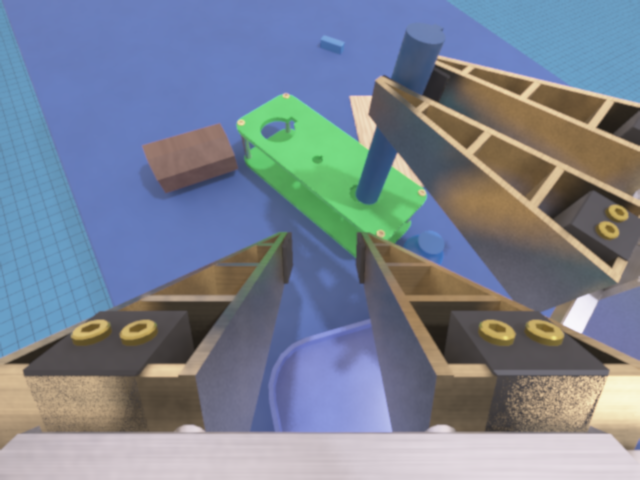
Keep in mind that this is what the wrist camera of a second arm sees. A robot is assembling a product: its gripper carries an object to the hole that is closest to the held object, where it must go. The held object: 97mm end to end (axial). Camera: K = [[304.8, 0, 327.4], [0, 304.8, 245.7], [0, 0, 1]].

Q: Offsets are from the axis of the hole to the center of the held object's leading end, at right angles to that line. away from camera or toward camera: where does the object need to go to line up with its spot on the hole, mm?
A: away from camera, 6.6 mm
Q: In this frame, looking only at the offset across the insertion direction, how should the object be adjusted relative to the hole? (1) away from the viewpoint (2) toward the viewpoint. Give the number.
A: 1
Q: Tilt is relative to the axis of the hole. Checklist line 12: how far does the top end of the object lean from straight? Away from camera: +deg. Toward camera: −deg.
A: 4°
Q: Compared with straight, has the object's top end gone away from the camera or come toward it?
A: Away
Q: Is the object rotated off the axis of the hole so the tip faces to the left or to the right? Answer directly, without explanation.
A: left
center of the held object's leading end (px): x=367, y=195
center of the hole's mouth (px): x=360, y=193
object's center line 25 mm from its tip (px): x=377, y=167
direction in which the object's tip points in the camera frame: [-0.13, 0.50, 0.85]
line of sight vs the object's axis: 42°
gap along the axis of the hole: 7.5 mm
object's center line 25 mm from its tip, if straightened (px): x=374, y=169
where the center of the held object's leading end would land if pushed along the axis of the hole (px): x=364, y=202
